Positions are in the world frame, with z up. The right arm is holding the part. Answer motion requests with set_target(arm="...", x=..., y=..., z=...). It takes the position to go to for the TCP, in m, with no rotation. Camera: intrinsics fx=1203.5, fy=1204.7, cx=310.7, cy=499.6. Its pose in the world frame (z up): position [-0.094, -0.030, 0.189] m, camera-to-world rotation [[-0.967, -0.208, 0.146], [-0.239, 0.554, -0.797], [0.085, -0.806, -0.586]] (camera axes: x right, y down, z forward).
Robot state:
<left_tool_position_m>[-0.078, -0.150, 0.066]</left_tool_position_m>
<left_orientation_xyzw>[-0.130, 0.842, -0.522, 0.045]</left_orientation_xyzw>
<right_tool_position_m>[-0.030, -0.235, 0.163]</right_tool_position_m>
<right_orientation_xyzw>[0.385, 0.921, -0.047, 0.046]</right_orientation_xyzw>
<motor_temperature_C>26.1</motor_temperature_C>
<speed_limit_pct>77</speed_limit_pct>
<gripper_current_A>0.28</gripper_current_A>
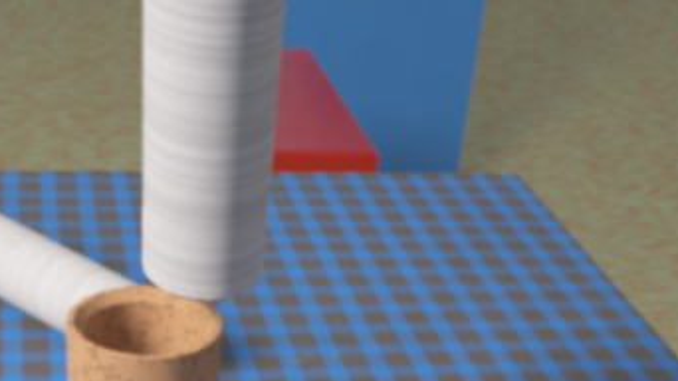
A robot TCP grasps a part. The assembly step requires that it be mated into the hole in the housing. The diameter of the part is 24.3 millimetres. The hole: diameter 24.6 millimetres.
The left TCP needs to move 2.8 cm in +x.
set_target(arm="left", x=-0.050, y=-0.150, z=0.066)
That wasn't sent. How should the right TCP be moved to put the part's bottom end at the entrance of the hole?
set_target(arm="right", x=-0.021, y=-0.226, z=0.155)
